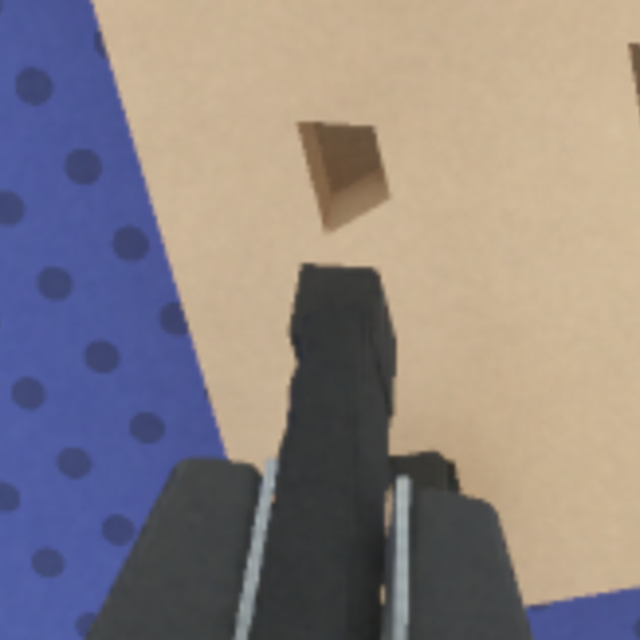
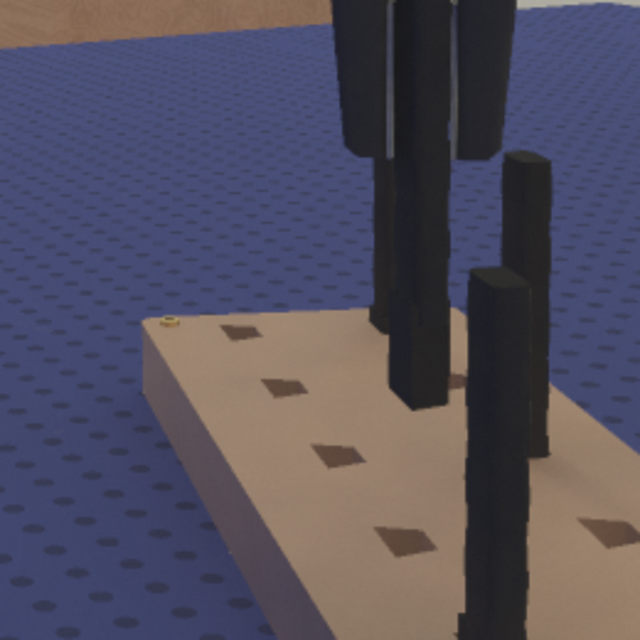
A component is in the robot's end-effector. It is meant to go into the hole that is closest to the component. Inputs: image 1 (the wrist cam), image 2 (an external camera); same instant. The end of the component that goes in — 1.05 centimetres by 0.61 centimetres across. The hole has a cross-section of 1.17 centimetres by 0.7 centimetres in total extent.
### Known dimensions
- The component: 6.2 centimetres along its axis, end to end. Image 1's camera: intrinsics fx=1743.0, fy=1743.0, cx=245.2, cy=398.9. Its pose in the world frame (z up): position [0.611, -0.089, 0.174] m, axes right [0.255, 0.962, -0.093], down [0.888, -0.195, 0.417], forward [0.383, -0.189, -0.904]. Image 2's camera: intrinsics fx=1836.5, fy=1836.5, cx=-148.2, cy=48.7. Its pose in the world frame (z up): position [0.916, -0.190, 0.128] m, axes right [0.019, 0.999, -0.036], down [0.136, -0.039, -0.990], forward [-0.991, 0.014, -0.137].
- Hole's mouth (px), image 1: [346, 171]
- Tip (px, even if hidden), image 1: [352, 310]
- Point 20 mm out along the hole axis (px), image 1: [337, 242]
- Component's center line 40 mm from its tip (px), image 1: [328, 547]
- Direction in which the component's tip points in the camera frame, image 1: [0.09, -0.42, 0.90]
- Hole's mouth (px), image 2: [407, 540]
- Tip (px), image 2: [420, 398]
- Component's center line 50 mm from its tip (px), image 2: [422, 55]
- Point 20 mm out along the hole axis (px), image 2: [407, 411]
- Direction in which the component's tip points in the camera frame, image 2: [0.04, 0.99, 0.14]
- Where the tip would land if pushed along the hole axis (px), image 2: [419, 554]
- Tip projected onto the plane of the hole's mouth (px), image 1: [361, 219]

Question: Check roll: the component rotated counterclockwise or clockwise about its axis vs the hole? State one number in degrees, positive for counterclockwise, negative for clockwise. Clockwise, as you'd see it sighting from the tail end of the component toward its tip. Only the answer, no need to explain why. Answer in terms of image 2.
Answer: +1

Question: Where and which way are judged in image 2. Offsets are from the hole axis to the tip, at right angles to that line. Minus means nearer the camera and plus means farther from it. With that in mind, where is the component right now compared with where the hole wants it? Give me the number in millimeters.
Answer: -4.7 mm

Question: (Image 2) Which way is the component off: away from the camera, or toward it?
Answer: toward

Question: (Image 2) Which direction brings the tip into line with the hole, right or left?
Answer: Left

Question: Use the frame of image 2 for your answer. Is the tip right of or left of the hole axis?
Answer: Right
